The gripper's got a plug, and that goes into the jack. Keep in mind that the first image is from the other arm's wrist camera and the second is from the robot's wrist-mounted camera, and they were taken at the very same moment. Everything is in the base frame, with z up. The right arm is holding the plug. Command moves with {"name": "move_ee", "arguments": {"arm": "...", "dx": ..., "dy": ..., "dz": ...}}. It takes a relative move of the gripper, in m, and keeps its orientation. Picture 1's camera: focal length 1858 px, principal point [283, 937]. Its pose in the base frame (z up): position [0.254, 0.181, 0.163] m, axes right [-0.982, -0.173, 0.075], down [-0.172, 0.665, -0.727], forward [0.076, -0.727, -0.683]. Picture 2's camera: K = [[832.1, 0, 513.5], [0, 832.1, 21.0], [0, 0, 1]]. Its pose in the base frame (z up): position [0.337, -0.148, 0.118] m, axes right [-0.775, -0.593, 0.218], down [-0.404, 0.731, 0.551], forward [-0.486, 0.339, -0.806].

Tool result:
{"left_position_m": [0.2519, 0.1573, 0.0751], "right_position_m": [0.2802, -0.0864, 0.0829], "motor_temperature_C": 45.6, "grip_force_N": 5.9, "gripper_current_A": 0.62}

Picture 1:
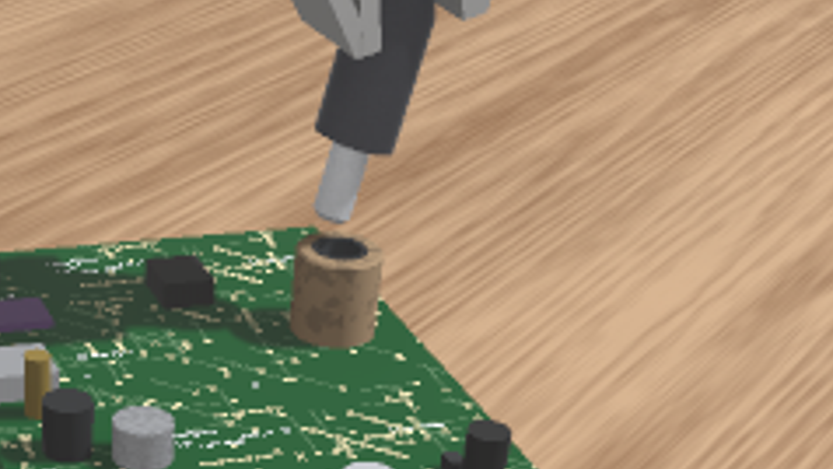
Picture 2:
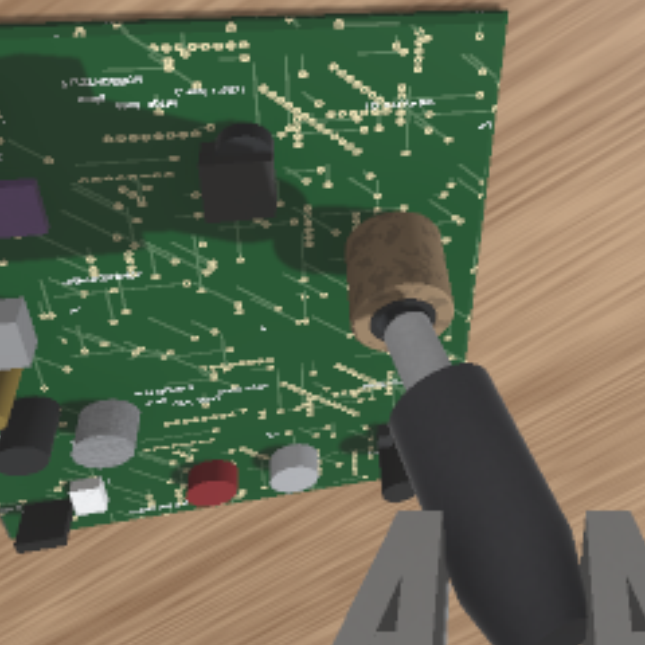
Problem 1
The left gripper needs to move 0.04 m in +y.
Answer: {"name": "move_ee", "arguments": {"arm": "left", "dx": 0.0000, "dy": 0.0400, "dz": 0.0000}}
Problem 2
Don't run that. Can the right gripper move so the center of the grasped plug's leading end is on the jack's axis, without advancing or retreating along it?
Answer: {"name": "move_ee", "arguments": {"arm": "right", "dx": -0.0022, "dy": 0.0028, "dz": 0.0000}}
